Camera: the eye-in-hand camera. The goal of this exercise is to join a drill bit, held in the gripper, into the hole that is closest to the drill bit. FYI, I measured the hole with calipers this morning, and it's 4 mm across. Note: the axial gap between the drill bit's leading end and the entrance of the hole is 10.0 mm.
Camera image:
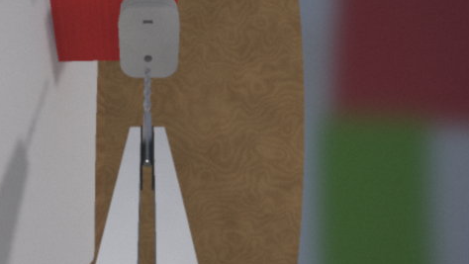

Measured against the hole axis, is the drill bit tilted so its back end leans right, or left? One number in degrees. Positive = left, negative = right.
0

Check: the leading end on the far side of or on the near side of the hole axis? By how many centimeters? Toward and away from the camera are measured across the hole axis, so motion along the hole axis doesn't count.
0.00 cm
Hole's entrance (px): [148, 58]
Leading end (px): [148, 69]
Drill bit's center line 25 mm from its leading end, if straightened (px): [148, 101]
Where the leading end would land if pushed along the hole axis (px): [148, 58]
